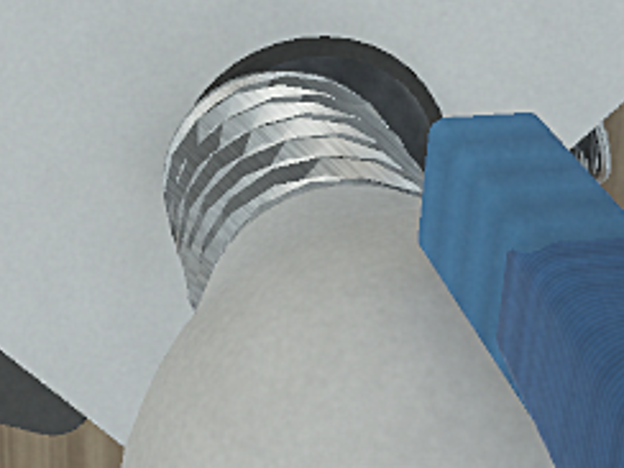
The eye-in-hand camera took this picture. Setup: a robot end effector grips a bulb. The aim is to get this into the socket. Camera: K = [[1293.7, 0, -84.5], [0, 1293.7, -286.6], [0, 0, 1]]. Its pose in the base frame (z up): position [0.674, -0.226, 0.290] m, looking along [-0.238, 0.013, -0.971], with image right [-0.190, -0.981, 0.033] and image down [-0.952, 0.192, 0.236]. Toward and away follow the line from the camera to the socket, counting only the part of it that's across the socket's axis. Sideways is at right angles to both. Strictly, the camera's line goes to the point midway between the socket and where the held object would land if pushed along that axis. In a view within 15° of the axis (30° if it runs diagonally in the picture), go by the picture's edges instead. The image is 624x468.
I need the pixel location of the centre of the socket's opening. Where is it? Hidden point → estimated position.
(313, 167)
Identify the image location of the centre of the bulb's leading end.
(278, 177)
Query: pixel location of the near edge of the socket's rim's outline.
(261, 71)
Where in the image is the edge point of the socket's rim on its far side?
(363, 258)
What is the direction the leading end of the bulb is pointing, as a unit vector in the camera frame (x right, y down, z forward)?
[0.04, -0.14, 0.99]
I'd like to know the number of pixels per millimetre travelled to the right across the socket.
9.3
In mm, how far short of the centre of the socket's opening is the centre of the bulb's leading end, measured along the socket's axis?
2 mm
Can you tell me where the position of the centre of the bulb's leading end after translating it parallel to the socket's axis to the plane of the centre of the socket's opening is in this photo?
(274, 168)
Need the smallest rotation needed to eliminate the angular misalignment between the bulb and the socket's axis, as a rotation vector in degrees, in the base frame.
[3, -6, 0]
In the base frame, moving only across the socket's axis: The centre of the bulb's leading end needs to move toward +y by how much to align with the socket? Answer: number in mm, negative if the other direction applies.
-4
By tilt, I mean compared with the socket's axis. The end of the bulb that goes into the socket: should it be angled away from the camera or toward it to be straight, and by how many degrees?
Toward the camera, 7°
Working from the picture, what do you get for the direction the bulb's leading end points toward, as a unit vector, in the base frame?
[-0.11, -0.05, -0.99]
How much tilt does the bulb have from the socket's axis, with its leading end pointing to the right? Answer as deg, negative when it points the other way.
1
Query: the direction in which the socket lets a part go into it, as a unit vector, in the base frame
[0.00, 0.00, -1.00]
